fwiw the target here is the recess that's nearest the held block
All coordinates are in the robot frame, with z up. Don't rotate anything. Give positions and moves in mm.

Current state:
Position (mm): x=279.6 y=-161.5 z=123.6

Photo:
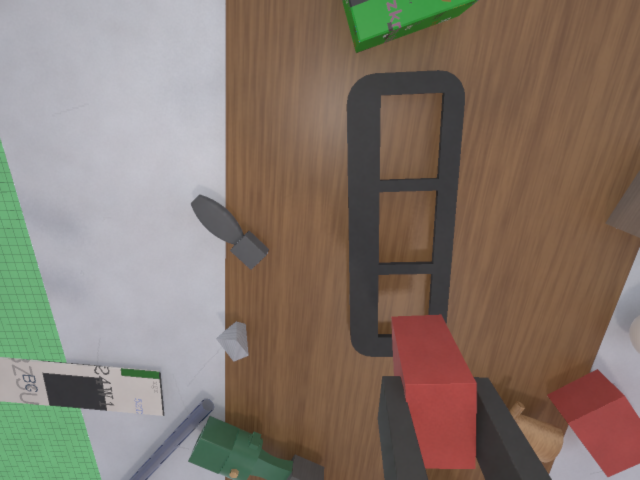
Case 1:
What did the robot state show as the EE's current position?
x=279.6 y=-161.5 z=123.6
